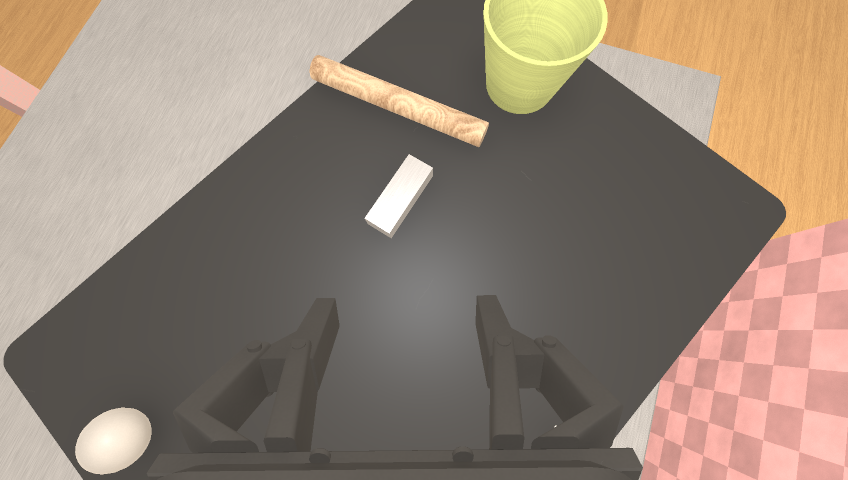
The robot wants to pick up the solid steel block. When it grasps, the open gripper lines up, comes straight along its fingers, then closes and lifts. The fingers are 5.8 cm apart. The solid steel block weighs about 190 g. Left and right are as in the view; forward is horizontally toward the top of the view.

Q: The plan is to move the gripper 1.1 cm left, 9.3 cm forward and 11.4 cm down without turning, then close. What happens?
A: The fingers miss it, and close on air.
